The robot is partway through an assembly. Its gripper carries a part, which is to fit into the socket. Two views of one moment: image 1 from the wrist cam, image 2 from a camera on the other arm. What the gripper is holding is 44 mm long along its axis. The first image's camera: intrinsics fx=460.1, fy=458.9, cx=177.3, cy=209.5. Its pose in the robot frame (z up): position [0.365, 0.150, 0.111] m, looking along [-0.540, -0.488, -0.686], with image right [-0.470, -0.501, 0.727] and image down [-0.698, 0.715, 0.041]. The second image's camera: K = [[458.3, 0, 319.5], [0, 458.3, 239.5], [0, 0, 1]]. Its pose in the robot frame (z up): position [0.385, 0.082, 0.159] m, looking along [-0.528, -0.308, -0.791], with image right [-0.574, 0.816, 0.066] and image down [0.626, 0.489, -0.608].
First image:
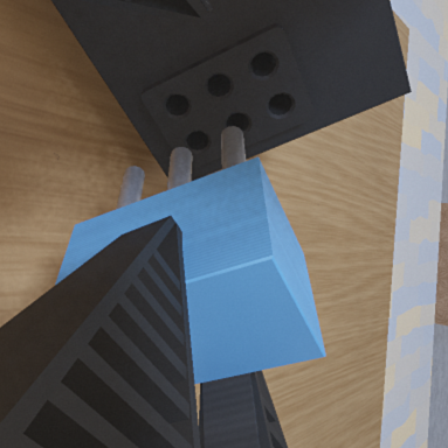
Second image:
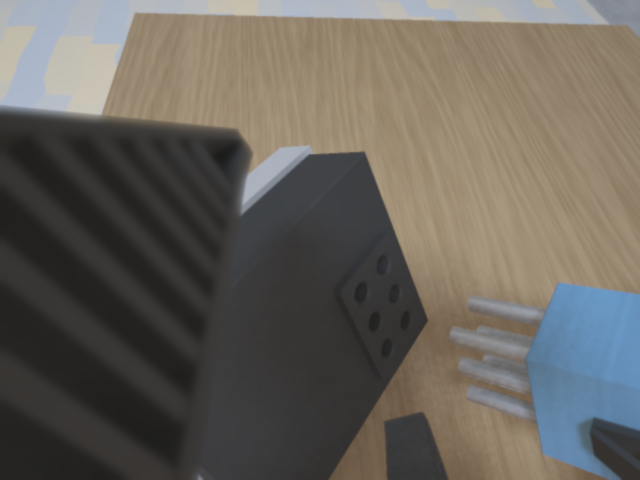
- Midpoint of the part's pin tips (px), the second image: (470, 348)

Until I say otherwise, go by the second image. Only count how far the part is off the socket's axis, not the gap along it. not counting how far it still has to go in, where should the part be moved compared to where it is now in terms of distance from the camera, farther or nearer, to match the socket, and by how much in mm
nearer, 8.8 mm

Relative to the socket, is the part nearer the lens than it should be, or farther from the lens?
Farther
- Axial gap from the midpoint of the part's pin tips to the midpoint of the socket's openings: 24.3 mm
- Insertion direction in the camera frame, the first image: [0.04, -0.63, 0.78]
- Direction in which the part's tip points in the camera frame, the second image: [-0.75, -0.10, 0.66]
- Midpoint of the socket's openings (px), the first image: (228, 106)
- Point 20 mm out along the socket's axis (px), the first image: (232, 145)
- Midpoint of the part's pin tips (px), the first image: (193, 175)
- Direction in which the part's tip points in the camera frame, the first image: [0.05, -0.65, 0.76]
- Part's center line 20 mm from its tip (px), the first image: (190, 236)
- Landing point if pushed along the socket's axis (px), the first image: (194, 124)
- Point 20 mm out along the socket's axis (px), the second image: (446, 322)
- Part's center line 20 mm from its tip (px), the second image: (547, 369)

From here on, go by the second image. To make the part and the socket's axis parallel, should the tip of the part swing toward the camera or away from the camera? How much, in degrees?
Away, 2°

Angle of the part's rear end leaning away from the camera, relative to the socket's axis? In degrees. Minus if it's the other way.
2
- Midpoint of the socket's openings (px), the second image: (386, 308)
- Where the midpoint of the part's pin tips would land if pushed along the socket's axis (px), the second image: (397, 329)

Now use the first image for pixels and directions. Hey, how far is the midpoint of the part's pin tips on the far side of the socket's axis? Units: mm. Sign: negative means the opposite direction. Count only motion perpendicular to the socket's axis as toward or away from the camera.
4.8

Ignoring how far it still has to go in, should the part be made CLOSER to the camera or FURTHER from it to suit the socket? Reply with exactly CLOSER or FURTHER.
CLOSER
